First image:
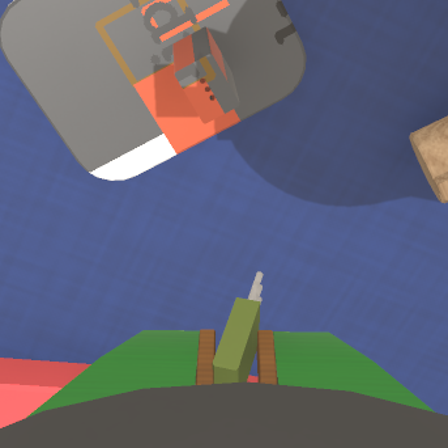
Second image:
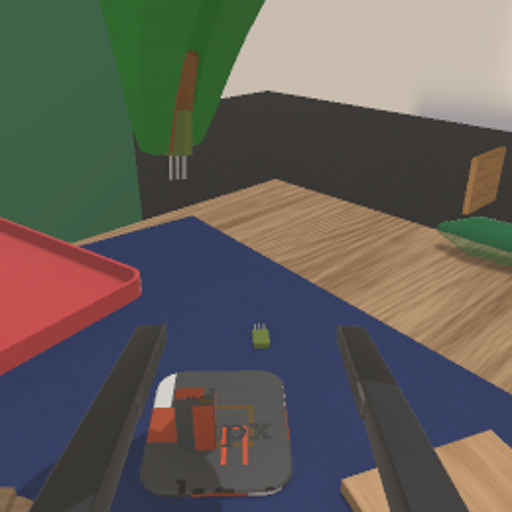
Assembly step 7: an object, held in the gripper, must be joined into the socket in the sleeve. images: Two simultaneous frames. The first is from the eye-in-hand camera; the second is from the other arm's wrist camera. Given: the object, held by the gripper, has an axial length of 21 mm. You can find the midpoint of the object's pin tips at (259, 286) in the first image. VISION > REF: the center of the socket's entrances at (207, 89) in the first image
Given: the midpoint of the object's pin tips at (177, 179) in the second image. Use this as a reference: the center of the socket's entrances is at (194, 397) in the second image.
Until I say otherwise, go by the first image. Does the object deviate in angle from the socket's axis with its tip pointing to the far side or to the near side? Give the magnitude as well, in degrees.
near side, 5°

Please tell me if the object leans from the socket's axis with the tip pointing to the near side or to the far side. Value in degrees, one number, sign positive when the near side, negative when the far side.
+5

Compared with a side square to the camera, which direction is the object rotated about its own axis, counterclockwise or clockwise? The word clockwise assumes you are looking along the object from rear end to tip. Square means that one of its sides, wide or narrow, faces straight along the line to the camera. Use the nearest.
counterclockwise

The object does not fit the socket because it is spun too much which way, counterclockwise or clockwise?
clockwise

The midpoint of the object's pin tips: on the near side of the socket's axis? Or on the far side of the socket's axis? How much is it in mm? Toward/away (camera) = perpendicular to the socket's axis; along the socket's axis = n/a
near side, 1 mm

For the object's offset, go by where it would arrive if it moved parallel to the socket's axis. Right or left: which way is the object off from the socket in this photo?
It's off to the right.

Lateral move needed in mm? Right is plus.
-3 mm
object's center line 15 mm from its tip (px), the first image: (235, 357)
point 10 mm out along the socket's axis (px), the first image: (209, 104)
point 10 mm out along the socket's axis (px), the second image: (193, 376)
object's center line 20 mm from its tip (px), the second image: (177, 113)
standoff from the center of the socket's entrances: 90 mm
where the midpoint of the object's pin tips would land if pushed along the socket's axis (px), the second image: (194, 402)
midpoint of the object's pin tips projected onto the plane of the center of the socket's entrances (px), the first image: (219, 82)

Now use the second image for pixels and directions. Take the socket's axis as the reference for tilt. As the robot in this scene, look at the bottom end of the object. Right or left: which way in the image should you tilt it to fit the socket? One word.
right

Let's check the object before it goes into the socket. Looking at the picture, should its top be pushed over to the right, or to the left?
Left

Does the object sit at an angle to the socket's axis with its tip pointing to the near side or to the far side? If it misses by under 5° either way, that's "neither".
near side

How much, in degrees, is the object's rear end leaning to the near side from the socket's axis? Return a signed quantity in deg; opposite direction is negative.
-21
